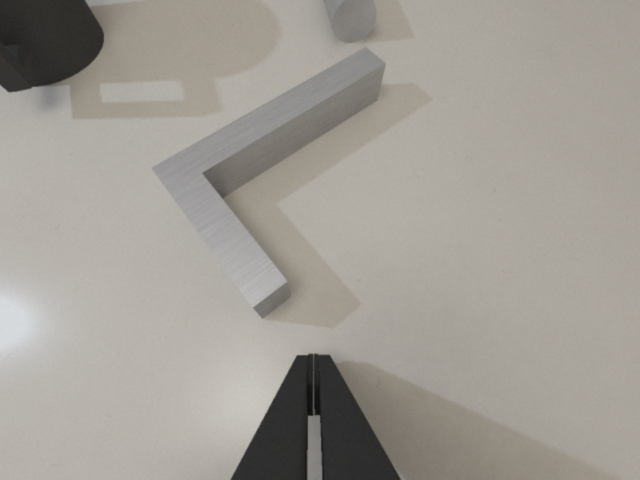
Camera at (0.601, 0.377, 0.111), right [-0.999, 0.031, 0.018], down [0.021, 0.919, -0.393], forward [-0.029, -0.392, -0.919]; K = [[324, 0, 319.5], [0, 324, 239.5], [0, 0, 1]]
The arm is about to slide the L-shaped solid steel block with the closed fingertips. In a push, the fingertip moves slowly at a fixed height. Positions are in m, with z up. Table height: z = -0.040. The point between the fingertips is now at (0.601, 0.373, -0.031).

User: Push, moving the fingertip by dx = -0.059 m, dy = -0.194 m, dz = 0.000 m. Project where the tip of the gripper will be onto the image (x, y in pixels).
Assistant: (397, 42)

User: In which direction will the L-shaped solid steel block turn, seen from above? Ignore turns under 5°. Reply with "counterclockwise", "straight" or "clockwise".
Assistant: straight
